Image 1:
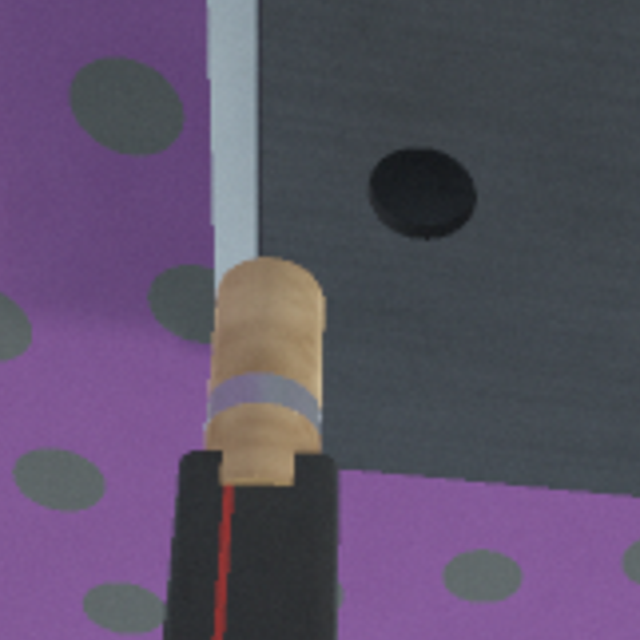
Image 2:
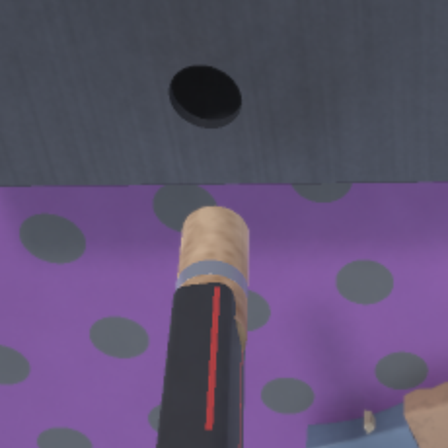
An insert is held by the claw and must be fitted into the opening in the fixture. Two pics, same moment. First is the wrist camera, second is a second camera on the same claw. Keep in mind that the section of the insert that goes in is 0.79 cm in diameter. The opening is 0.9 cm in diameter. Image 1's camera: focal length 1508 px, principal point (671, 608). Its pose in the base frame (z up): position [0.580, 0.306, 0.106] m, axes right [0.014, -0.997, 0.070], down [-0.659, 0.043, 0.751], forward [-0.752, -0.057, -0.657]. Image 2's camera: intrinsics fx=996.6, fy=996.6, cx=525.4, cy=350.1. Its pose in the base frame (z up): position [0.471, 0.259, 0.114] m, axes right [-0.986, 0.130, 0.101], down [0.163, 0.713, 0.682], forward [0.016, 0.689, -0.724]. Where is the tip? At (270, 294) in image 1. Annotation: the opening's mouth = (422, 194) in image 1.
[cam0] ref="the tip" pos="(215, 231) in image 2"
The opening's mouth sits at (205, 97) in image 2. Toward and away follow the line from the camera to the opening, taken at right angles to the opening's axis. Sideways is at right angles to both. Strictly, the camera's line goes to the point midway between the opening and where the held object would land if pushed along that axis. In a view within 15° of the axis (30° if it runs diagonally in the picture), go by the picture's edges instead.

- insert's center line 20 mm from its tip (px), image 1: (260, 494)
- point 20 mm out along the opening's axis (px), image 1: (411, 346)
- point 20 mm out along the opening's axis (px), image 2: (182, 185)
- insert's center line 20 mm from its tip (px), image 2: (209, 329)
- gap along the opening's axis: 14.0 mm
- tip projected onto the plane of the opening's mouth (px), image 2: (228, 169)
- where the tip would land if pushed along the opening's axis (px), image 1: (288, 191)

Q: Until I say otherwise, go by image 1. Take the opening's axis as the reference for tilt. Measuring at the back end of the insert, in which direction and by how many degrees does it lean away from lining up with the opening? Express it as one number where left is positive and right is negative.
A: -4.1°

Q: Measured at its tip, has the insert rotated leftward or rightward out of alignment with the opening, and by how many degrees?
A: Leftward, 4.1°

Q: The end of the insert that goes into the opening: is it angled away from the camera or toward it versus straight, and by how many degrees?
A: Toward the camera, 5.4°

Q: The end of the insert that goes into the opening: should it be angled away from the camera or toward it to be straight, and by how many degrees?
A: Away from the camera, 5.4°
